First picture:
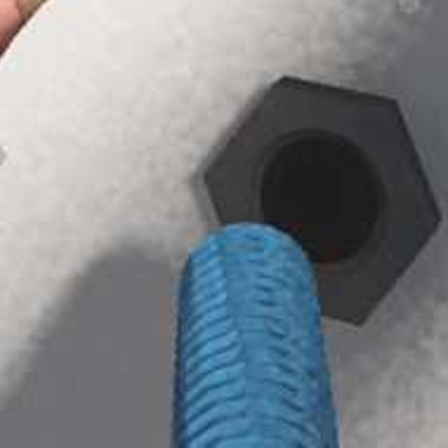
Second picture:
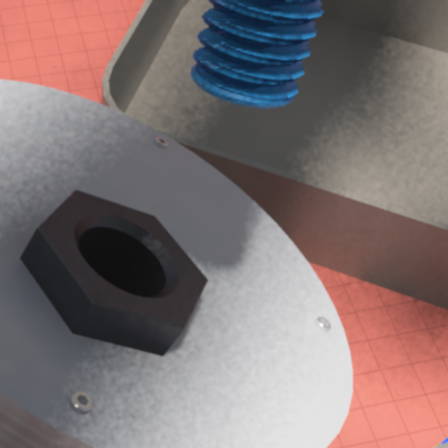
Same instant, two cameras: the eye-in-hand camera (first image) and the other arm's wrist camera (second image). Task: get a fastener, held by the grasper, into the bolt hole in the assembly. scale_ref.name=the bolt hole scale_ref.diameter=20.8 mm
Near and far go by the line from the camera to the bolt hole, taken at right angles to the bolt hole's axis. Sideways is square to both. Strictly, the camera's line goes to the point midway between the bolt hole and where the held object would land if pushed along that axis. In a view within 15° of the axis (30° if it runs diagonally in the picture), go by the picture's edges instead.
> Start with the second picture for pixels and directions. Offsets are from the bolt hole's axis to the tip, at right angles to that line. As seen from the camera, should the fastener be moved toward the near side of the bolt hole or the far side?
near
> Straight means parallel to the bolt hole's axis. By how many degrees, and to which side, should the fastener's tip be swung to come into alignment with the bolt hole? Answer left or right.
18 degrees, left
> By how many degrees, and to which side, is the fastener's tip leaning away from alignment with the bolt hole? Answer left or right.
18 degrees, right
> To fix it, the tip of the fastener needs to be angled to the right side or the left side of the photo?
It needs to be angled to the left side.
